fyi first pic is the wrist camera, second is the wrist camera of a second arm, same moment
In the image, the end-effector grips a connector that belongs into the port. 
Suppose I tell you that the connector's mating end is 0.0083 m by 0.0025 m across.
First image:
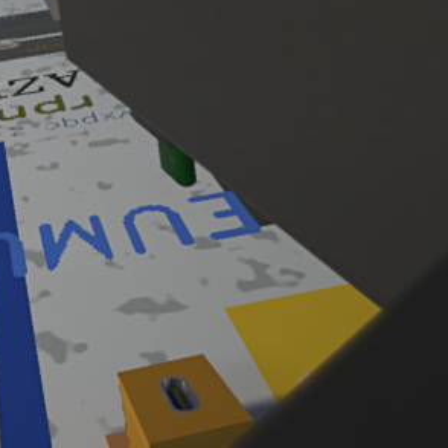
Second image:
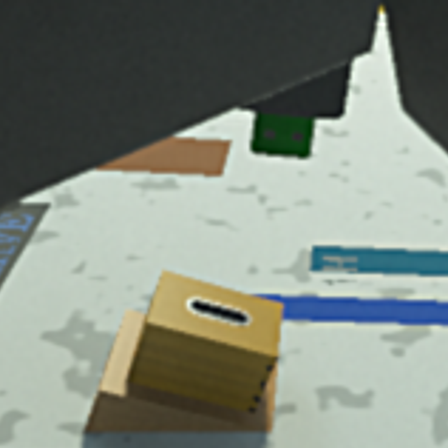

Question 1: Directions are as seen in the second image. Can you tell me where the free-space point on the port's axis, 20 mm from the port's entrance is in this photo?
(264, 199)
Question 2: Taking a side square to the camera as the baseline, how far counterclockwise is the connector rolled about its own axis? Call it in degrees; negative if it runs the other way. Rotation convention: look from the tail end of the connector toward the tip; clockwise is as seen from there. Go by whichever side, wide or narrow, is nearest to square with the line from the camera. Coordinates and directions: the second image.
6
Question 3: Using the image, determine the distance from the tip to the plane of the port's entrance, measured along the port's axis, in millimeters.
29.5
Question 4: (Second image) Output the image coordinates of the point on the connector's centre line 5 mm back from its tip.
(285, 120)
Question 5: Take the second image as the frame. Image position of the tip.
(280, 154)
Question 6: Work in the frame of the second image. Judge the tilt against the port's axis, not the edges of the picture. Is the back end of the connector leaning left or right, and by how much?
Left, 12°
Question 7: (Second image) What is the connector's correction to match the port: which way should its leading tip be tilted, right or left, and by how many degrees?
Left, 12 degrees
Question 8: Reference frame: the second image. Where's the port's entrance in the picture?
(219, 312)
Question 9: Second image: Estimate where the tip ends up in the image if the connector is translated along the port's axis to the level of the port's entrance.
(210, 328)
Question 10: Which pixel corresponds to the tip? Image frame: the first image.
(178, 175)
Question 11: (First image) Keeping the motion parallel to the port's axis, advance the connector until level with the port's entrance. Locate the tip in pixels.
(211, 389)
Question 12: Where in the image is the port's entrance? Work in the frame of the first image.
(178, 393)
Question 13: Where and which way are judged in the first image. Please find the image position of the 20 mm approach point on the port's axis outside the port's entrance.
(156, 249)
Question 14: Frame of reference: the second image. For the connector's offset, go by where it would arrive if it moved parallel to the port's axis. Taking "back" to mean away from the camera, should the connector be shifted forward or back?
back
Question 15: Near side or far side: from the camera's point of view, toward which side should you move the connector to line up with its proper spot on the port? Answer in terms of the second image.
Far side
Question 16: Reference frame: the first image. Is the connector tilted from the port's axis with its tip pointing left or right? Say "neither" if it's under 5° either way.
neither
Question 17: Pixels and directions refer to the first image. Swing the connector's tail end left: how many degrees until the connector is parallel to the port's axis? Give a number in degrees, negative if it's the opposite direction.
1
